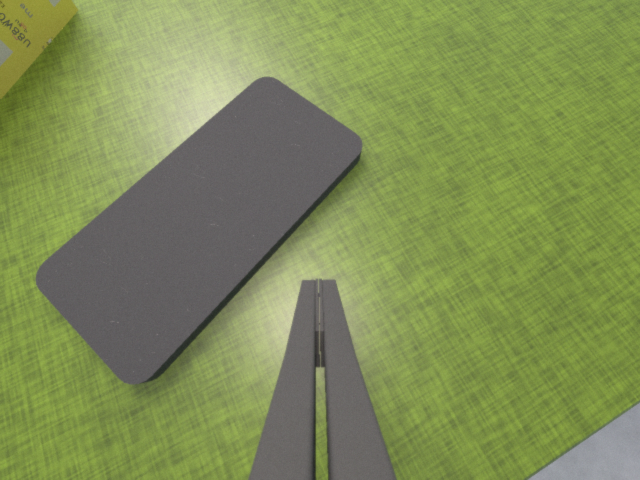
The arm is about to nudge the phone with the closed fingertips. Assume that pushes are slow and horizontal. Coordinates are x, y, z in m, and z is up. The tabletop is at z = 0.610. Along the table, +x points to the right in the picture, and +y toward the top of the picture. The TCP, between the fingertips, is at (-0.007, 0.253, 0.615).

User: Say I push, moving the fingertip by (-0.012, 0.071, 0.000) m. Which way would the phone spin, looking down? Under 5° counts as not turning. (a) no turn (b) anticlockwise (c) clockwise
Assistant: b
